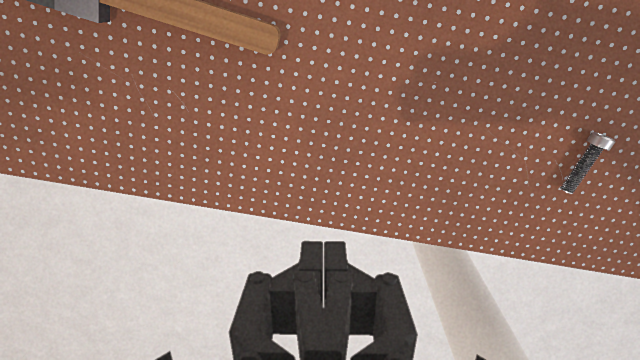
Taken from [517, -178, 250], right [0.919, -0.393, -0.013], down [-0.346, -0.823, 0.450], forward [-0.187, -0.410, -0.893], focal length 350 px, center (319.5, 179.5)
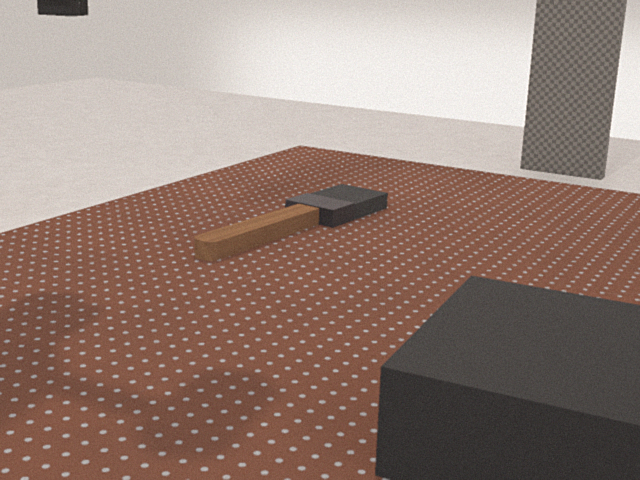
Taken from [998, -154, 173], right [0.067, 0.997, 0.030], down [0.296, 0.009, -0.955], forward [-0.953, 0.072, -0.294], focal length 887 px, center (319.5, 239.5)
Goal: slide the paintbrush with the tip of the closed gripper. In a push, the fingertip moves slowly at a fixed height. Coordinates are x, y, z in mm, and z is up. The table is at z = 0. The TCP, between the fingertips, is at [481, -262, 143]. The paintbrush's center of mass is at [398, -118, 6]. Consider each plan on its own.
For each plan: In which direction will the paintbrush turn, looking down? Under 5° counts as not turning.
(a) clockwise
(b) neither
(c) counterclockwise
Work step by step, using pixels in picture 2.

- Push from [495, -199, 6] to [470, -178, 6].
Center of mass: [306, 214]
Path: [179, 256] to [217, 244]
Looking along the push, its line passes 1 mm right of the center of mass.
That leaves almost no lever to turn it.
Answer: b

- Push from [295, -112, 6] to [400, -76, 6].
Center of mass: [306, 214]
Path: [307, 180] to [366, 215]
Looking along the push, its line passes 39 mm left of the center of mass.
Pushing on the left turns it clockwise.
Answer: a

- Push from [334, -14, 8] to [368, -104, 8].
Center of mass: [306, 214]
Path: [435, 191] to [324, 201]
Looking along the push, its line passes 23 mm right of the center of mass.
Pushing on the right turns it counterclockwise.
Answer: c

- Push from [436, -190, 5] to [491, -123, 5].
Center of mass: [306, 214]
Path: [200, 230] to [305, 258]
Looking along the push, its line passes 75 mm right of the center of mass.
Pushing on the right turns it counterclockwise.
Answer: c

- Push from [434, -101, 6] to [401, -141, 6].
Center of mass: [306, 214]
Path: [334, 229] to [273, 215]
Looking along the push, its line passes 17 mm left of the center of mass.
Pushing on the left turns it clockwise.
Answer: a
